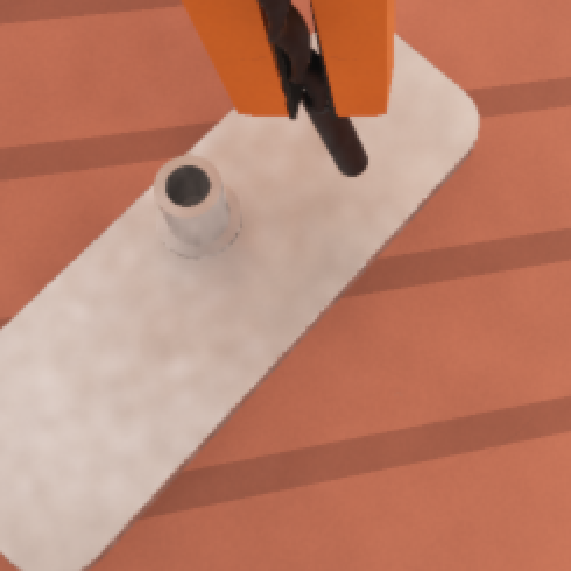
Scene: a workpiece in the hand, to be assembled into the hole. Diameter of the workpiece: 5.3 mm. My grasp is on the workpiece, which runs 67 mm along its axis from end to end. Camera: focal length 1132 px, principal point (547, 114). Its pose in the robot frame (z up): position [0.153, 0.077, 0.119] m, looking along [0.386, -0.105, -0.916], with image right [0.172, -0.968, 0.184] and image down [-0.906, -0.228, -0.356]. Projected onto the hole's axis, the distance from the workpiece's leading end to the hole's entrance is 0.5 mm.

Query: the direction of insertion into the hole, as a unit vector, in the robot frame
[0.00, 0.00, -1.00]
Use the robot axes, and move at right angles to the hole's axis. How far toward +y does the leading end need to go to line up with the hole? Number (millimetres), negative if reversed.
24.5
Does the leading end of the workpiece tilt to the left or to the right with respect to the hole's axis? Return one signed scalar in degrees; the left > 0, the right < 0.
-10
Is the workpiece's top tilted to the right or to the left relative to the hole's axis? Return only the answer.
left
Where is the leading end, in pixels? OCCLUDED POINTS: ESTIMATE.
(353, 163)
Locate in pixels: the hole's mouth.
(187, 186)
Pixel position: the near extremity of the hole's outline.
(190, 207)
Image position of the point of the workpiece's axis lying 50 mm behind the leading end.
(288, 35)
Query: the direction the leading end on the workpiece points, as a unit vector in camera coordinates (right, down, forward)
[0.00, 0.36, 0.93]
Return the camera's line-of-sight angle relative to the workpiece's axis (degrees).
21°
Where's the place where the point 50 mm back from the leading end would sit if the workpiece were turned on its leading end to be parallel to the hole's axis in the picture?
(363, 36)
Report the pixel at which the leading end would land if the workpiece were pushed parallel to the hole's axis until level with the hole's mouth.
(352, 164)
